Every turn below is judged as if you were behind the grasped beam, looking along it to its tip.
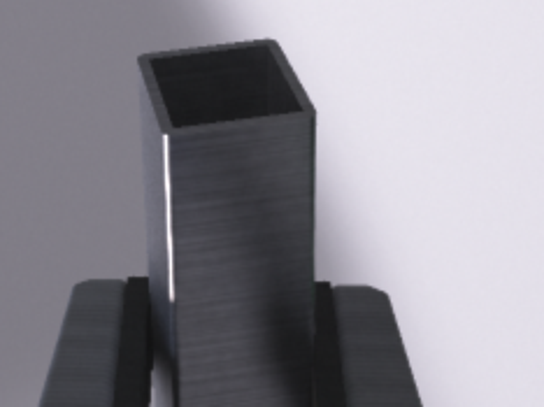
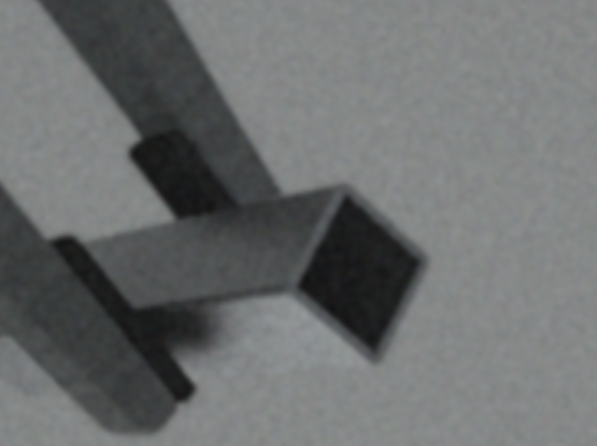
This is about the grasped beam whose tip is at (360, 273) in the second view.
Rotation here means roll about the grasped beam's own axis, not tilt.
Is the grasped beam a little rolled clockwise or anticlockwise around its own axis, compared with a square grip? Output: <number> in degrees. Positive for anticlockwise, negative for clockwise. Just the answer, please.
-14

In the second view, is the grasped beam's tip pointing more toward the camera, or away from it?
toward
